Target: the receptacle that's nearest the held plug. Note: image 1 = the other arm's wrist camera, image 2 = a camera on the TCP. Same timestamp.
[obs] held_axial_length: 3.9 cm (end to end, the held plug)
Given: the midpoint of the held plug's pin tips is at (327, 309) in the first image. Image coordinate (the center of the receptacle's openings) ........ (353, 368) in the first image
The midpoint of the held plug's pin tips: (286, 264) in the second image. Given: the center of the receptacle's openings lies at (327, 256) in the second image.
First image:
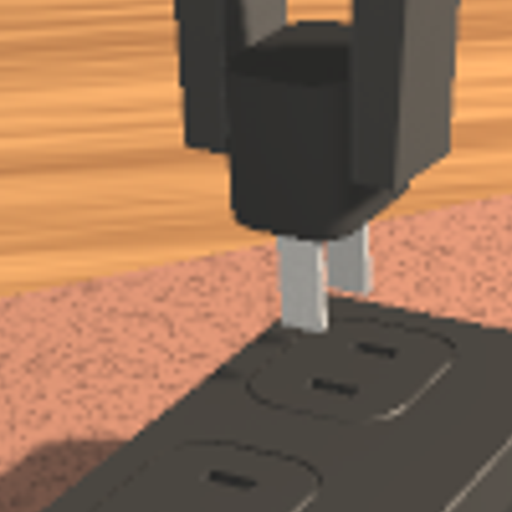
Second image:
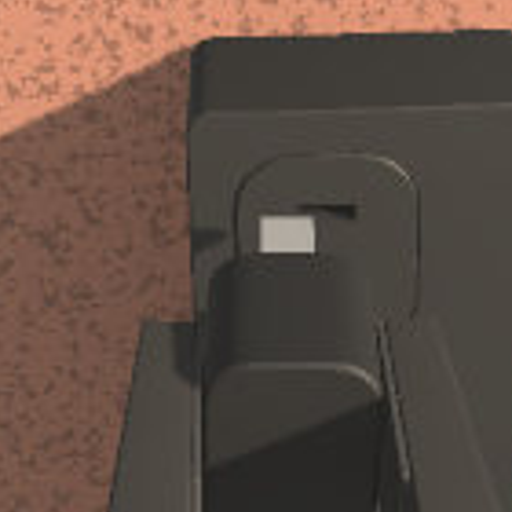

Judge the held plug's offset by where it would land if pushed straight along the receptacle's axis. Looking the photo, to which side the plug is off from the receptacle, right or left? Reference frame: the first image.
Left
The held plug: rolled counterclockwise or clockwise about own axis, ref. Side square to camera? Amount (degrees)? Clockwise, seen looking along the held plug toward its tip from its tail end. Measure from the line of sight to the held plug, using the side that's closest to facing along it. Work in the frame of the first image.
31° clockwise
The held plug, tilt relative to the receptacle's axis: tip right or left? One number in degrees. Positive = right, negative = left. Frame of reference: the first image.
1
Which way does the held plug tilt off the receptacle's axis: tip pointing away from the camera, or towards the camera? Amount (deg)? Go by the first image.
1° away
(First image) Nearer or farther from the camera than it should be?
farther
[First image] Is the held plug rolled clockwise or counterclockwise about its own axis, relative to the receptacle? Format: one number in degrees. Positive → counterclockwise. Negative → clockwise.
-2
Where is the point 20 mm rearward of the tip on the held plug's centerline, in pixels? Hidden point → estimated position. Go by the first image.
(320, 179)
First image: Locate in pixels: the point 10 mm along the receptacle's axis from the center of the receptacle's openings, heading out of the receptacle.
(352, 303)
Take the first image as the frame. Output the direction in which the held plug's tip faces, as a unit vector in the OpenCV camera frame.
[-0.01, 0.89, 0.45]
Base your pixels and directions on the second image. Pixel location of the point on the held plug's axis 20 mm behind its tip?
(288, 356)
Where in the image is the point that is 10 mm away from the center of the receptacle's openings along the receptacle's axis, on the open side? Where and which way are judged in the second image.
(330, 296)
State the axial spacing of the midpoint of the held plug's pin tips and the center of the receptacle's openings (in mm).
6.8
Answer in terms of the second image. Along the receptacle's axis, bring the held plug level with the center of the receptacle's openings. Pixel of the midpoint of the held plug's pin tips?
(284, 238)
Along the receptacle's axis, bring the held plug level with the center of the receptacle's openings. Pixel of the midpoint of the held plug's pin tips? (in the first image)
(328, 352)
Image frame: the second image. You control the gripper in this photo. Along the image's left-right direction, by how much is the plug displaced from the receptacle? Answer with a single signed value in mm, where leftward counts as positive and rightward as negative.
+5.2 mm
